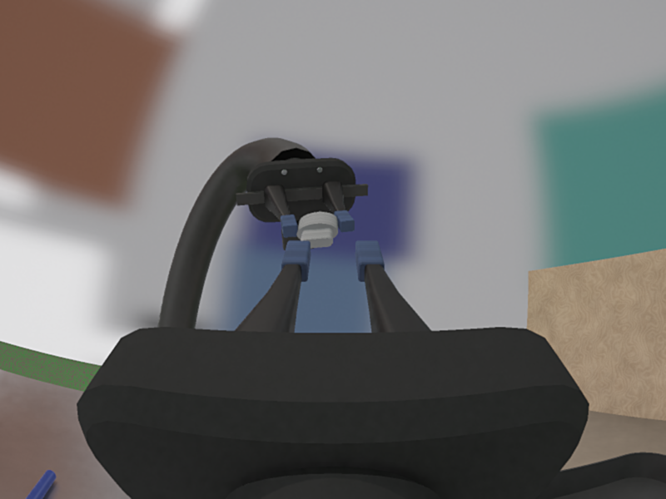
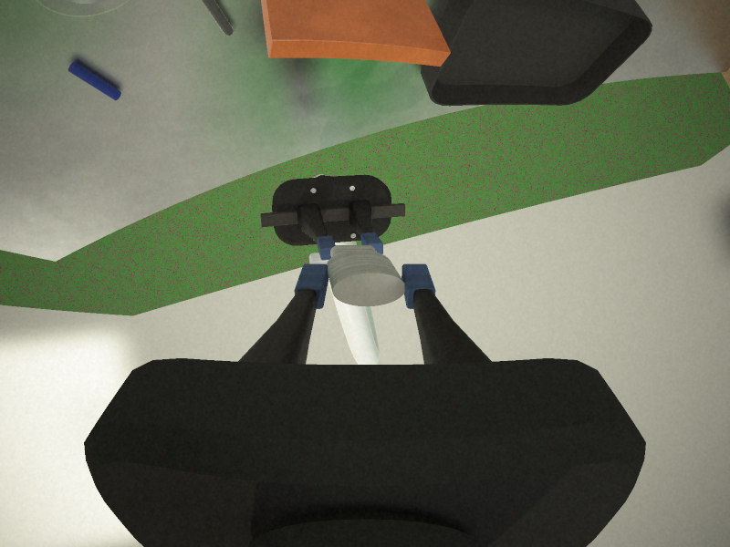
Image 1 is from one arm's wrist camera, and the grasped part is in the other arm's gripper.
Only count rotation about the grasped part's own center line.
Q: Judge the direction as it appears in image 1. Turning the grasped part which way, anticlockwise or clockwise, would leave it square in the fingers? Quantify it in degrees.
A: clockwise, 5°
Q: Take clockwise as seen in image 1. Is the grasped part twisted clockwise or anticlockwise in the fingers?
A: anticlockwise
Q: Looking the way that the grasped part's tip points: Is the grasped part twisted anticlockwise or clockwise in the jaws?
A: clockwise
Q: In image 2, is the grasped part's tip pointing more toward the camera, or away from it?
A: away
